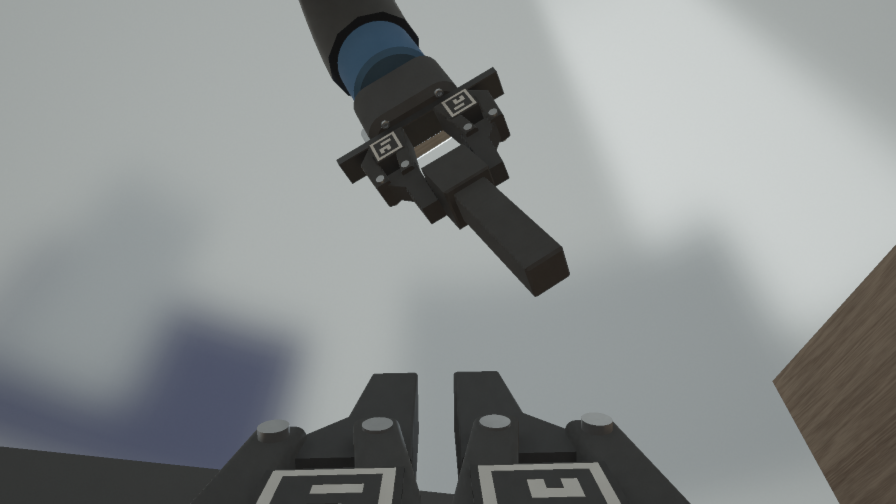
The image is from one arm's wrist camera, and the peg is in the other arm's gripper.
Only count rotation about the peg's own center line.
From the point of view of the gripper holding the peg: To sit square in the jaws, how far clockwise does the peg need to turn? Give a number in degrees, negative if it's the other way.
4.2
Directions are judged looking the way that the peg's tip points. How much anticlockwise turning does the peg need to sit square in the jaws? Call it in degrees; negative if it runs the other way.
-4.2
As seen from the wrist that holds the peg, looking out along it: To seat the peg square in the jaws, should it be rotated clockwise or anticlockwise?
clockwise
